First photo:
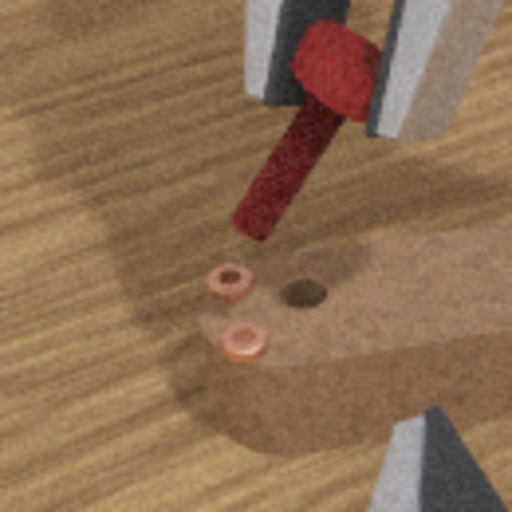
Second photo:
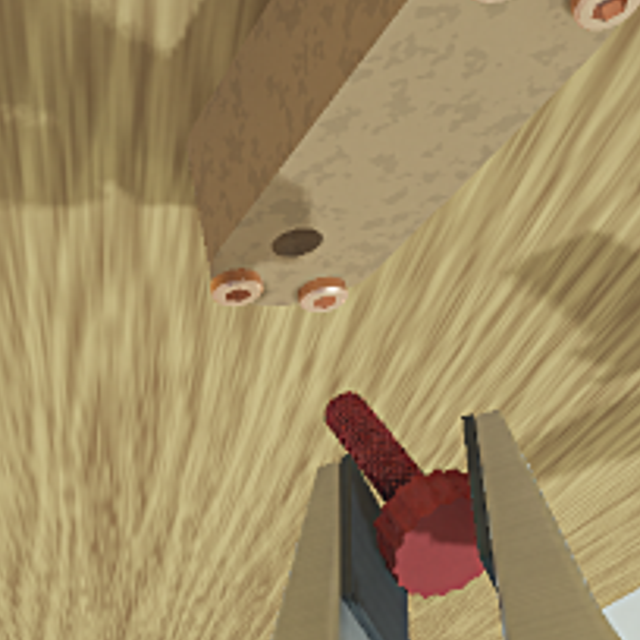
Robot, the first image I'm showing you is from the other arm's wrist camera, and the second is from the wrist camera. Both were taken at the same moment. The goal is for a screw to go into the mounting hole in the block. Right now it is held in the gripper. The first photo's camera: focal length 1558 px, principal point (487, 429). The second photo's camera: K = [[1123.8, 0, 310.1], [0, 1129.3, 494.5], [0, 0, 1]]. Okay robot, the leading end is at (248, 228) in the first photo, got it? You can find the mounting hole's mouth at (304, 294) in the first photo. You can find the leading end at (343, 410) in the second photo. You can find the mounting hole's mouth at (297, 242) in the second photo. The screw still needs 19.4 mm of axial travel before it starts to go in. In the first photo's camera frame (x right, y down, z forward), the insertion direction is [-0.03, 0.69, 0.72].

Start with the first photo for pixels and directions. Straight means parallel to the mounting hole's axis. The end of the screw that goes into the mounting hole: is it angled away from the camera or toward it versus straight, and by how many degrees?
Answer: Toward the camera, 7°
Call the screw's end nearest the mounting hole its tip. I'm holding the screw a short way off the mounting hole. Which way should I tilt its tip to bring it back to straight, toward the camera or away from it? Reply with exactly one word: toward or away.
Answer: away
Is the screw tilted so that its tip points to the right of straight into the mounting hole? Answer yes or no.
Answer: no
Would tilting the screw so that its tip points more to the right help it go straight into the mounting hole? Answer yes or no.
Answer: yes
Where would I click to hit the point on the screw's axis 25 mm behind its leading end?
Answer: (342, 82)
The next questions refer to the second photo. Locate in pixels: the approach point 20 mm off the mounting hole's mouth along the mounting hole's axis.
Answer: (327, 387)
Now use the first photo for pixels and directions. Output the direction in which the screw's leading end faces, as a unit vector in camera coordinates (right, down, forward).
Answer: [-0.56, 0.69, 0.46]
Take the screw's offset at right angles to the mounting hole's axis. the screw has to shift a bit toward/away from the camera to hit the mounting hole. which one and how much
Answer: away, 8 mm
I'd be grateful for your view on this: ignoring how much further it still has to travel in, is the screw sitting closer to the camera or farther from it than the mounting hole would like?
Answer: closer
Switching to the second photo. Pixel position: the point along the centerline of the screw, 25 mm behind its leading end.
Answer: (433, 525)
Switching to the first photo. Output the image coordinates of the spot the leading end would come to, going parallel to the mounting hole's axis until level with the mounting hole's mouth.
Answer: (259, 333)
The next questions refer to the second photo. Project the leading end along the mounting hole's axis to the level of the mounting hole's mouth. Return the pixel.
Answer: (315, 278)
